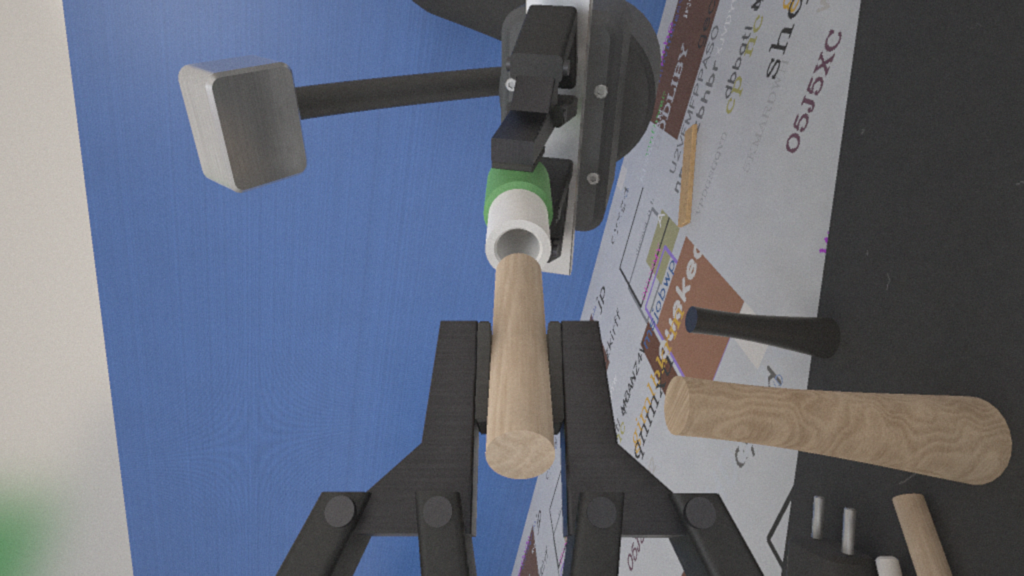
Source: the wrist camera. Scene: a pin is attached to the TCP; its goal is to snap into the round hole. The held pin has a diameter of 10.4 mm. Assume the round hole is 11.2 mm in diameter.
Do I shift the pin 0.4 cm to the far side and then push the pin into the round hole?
Yes. It's already straight, so go ahead.
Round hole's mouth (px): (518, 249)
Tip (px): (518, 273)
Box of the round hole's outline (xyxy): [496, 229, 539, 268]
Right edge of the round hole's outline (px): (540, 249)
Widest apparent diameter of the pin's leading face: 46 px
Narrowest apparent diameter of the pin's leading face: 39 px
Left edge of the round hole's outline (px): (496, 249)
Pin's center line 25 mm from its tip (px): (519, 340)
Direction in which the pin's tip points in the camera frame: [0.00, -0.53, 0.85]
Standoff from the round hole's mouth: 1.9 cm
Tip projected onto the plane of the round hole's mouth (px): (518, 234)
